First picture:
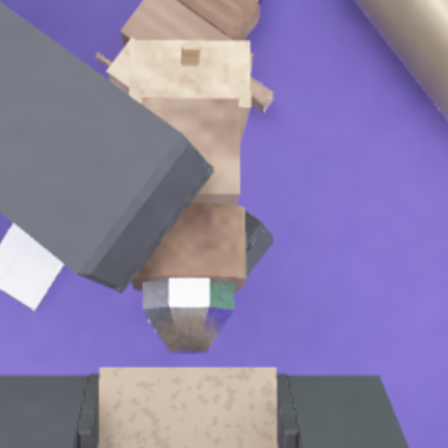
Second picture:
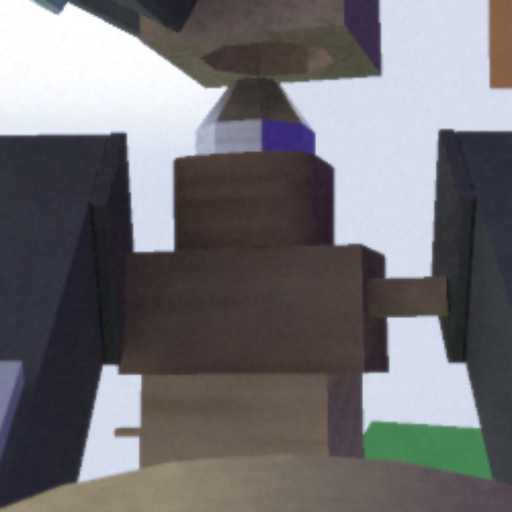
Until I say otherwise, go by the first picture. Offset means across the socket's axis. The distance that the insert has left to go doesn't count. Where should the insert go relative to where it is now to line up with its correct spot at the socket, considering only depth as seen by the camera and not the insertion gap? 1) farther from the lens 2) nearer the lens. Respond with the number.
1
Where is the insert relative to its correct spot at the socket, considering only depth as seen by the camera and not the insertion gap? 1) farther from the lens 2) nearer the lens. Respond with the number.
2
